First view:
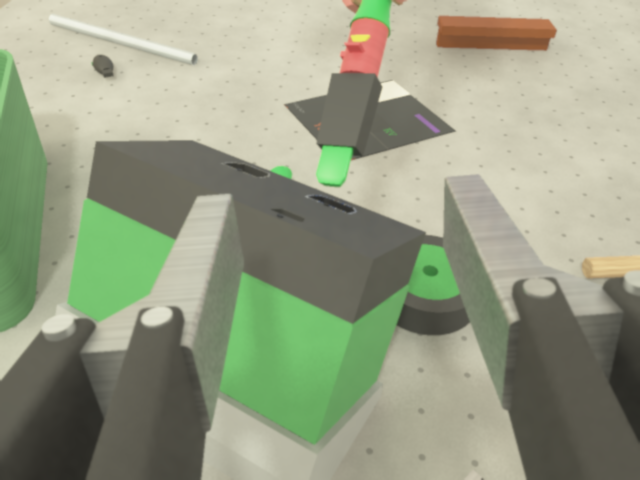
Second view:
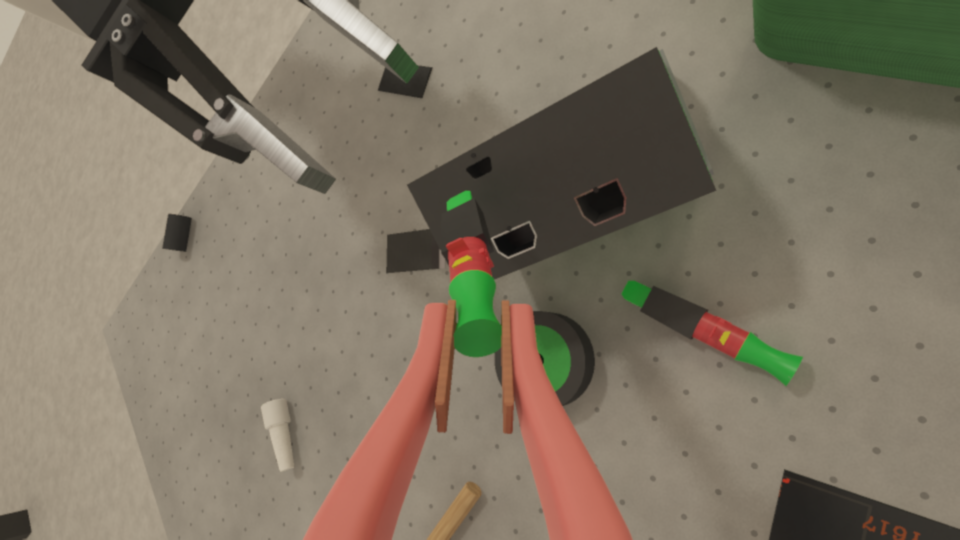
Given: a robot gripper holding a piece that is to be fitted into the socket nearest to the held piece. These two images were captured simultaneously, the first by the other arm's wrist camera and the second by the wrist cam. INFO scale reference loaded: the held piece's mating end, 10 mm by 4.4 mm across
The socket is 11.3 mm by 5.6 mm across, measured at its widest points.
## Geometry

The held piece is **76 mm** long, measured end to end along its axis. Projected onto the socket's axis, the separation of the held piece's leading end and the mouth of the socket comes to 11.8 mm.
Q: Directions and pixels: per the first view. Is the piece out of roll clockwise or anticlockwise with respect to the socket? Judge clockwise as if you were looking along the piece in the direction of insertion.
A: clockwise
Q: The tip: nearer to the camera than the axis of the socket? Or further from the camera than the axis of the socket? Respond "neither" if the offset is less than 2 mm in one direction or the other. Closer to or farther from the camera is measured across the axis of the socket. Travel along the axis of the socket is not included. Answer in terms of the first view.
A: further
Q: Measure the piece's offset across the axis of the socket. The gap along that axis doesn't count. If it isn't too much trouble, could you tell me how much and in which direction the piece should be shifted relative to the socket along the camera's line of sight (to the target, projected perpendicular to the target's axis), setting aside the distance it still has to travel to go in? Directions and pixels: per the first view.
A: 3 mm toward the camera
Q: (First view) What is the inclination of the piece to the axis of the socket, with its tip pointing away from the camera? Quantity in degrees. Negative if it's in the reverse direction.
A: -30
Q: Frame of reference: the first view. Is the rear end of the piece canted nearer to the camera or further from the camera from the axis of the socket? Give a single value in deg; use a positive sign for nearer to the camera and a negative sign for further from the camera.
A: -30
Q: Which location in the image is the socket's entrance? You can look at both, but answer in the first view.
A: (289, 214)
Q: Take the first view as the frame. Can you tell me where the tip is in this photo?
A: (330, 185)
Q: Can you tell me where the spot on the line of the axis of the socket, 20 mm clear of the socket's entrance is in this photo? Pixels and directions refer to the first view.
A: (306, 152)
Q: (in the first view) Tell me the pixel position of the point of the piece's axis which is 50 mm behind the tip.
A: (366, 43)
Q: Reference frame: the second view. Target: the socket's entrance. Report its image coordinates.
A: (480, 168)
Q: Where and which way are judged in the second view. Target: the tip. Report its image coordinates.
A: (460, 197)
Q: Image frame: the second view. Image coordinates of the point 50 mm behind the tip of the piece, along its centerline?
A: (471, 277)
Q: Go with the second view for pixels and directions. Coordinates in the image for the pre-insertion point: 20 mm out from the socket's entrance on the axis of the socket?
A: (461, 176)
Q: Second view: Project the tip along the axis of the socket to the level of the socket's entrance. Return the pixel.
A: (471, 192)
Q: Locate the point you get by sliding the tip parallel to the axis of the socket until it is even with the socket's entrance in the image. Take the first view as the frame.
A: (320, 220)
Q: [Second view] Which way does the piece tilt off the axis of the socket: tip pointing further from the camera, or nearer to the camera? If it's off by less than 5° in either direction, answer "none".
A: further
